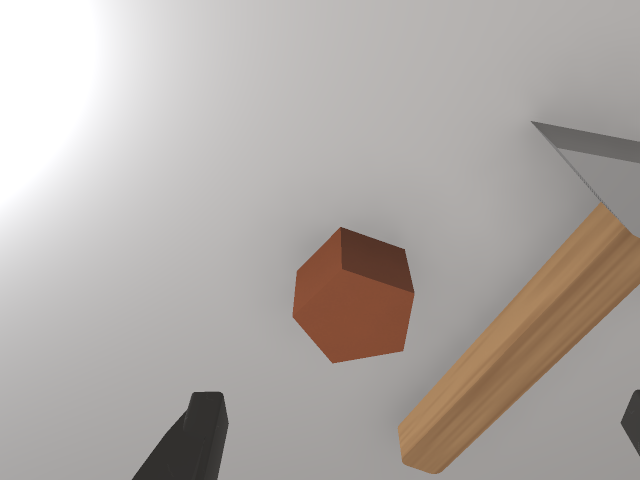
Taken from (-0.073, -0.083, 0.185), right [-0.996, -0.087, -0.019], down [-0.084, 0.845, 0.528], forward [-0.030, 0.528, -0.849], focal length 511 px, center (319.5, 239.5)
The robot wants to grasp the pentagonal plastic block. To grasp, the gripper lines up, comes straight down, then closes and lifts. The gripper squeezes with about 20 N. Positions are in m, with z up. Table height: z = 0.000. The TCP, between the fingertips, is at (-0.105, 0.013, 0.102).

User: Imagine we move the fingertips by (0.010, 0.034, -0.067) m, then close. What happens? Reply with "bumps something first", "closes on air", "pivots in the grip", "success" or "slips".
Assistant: closes on air

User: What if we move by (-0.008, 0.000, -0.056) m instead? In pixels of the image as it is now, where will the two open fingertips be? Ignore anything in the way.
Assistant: (279, 275) and (567, 272)

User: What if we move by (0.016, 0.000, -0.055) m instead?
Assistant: (206, 271) and (495, 267)

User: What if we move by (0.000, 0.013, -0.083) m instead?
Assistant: (263, 260) and (507, 257)

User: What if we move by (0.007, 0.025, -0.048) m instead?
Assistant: (232, 343) and (507, 341)

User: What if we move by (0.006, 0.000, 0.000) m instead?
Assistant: (201, 406) and (600, 404)

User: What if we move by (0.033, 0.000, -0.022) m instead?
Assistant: (121, 333) and (466, 330)

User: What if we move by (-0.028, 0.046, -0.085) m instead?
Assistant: (327, 325) and (549, 323)
